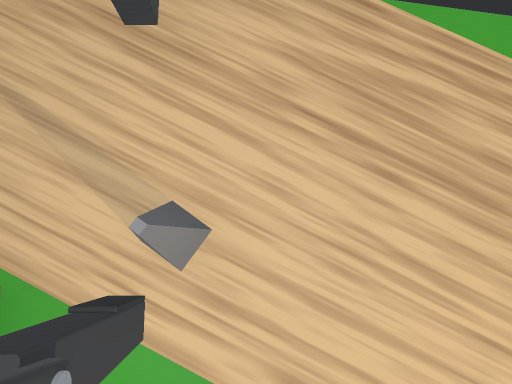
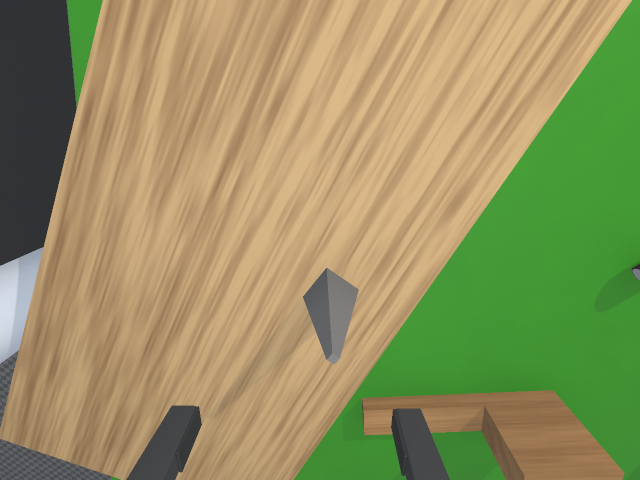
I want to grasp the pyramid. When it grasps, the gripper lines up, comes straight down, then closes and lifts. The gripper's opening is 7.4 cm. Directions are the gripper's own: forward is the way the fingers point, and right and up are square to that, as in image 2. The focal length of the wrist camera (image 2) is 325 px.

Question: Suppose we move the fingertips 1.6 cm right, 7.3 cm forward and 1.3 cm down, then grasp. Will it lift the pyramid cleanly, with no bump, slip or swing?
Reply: Yes
